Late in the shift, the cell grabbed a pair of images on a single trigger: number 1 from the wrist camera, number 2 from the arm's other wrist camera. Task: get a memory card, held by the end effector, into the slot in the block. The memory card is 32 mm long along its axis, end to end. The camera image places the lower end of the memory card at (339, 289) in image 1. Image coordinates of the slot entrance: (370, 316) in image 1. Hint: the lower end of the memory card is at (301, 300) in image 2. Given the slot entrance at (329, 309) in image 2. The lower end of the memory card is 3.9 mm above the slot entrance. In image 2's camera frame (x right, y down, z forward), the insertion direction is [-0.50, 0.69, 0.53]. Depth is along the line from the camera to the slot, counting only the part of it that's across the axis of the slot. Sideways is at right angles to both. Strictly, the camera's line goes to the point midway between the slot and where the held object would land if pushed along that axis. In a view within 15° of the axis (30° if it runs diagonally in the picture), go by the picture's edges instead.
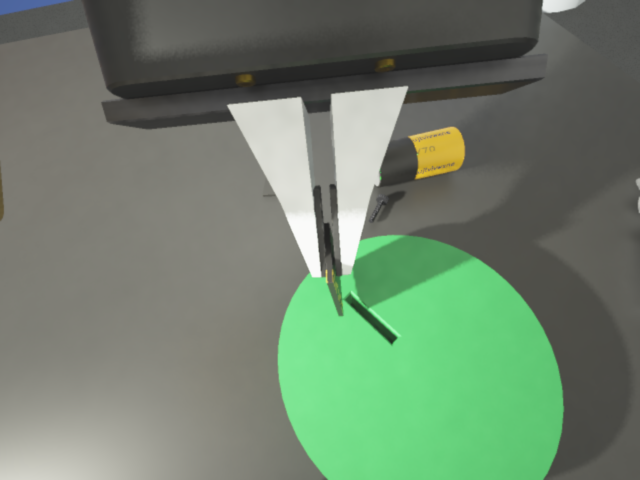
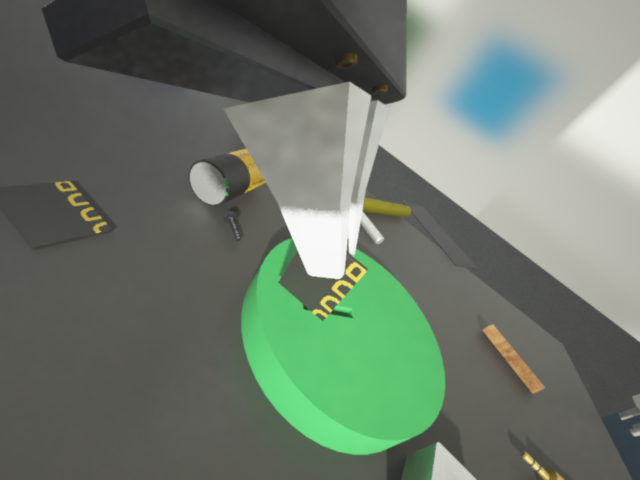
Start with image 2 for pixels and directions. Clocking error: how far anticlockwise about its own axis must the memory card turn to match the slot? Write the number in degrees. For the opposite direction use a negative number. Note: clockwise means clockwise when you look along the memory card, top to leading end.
+40.6

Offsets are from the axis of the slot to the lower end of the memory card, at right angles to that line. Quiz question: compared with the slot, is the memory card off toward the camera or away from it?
Toward it

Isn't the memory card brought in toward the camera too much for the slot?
Yes

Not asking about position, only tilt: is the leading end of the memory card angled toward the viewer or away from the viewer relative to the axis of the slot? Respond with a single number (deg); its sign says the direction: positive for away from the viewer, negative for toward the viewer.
+2.7

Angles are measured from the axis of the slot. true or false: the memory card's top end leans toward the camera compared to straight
true

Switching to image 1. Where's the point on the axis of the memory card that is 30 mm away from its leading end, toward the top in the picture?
(328, 253)

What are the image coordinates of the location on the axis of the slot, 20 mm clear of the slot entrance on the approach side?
(372, 299)

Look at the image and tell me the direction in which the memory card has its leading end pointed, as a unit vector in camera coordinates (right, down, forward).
[0.17, 0.56, 0.81]

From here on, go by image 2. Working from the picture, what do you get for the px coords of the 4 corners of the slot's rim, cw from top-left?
(303, 300), (351, 309), (354, 317), (304, 308)

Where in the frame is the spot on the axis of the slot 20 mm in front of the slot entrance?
(354, 282)

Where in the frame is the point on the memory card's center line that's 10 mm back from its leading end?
(311, 285)

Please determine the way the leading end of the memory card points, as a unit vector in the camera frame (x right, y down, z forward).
[-0.45, 0.69, 0.56]

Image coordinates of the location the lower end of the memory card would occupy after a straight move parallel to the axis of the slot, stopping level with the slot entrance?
(296, 305)

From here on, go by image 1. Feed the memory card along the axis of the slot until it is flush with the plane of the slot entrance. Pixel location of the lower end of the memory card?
(339, 292)

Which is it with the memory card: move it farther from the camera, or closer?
Move it closer to the camera, 11.1 mm.

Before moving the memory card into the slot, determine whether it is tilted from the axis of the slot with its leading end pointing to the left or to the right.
right

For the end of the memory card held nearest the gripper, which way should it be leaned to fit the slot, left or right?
right
